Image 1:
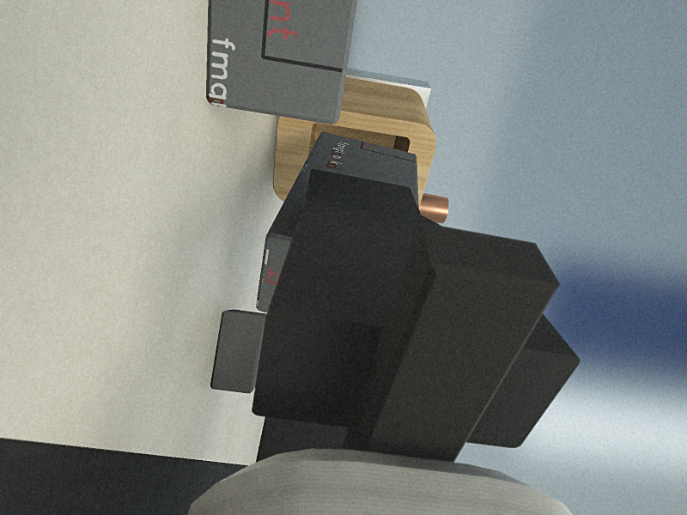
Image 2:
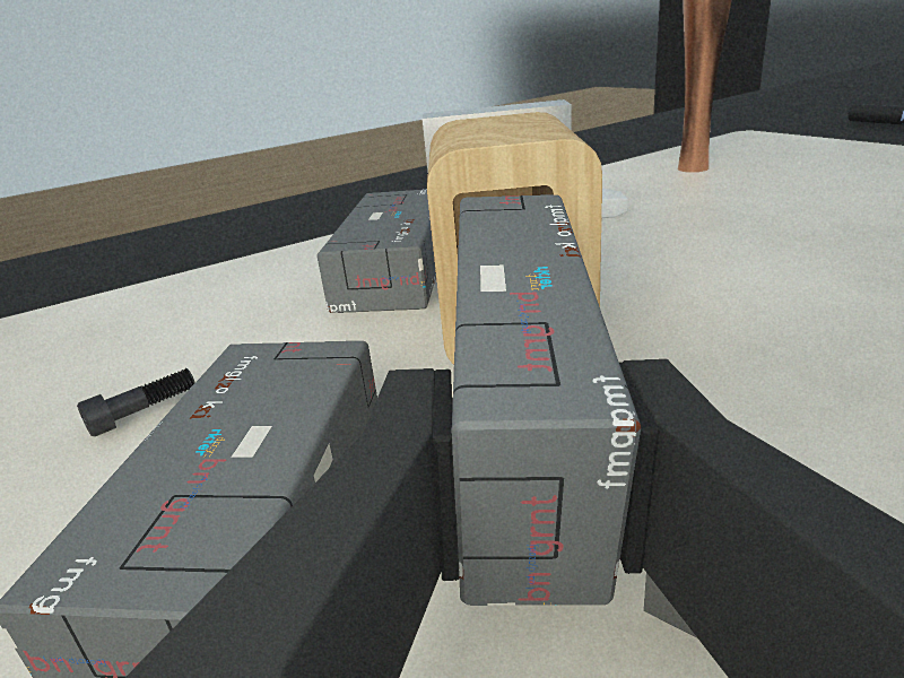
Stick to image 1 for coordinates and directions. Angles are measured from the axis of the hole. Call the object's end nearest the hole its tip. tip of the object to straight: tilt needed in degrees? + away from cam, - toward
-4°
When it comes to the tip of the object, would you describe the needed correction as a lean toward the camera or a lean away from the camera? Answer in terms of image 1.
Toward
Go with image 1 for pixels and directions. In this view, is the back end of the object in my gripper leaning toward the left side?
Yes
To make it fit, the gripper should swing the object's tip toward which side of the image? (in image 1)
Left
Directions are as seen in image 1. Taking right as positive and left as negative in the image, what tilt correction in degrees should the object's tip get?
-5°
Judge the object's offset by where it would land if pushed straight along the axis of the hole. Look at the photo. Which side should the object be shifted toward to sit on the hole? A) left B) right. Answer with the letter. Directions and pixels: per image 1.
A
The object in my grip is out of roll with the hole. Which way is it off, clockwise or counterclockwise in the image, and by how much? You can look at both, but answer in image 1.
Clockwise, by 3°.
